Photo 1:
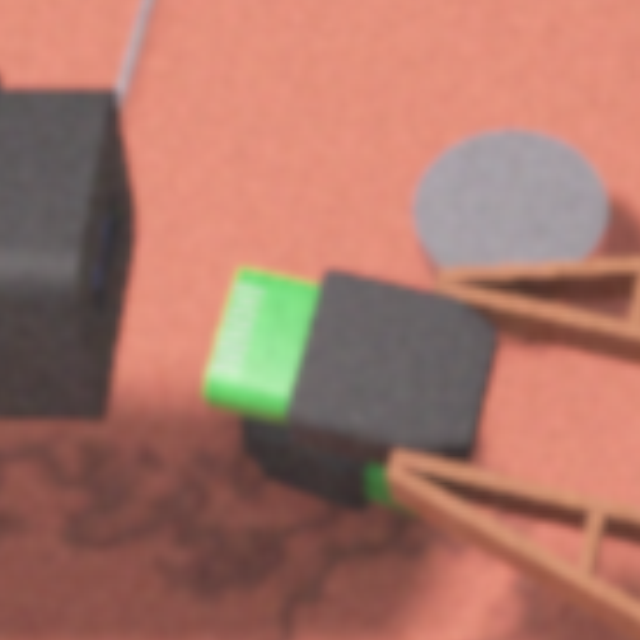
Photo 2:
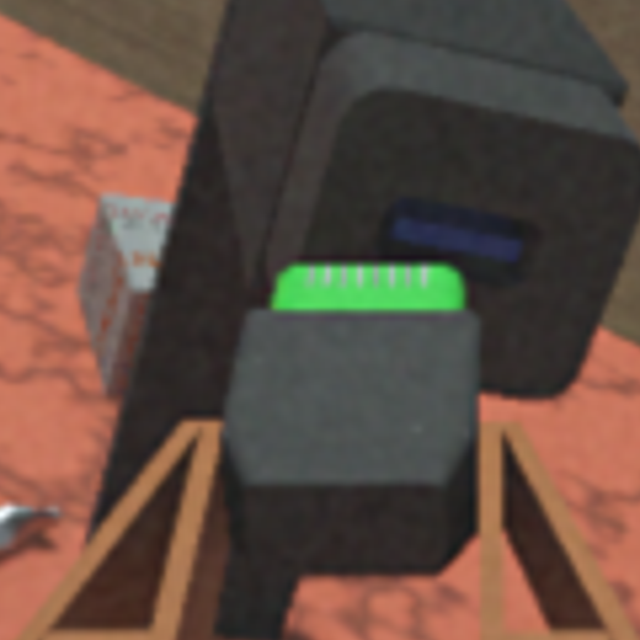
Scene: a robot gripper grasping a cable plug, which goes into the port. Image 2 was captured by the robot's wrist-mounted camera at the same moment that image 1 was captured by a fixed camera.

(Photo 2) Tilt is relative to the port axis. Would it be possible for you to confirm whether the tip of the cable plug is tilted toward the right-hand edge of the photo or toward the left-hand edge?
It is tilted toward the right-hand edge.

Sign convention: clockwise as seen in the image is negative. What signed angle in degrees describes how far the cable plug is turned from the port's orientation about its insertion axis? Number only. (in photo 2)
18

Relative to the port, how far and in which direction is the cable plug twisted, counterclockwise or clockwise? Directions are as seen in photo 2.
It's twisted 18° counterclockwise.

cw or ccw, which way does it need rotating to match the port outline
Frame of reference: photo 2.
cw

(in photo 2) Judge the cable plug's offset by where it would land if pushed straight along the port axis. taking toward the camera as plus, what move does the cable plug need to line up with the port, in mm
-7 mm

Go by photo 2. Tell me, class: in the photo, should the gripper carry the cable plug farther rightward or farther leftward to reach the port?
It should carry it farther rightward.

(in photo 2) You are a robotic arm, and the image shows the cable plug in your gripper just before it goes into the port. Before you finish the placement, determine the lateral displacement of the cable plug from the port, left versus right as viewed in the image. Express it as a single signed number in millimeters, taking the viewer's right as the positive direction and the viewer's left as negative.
-10 mm

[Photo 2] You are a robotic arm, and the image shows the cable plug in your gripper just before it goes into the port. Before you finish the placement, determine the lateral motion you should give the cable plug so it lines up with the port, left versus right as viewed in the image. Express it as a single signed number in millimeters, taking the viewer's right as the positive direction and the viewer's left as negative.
+10 mm
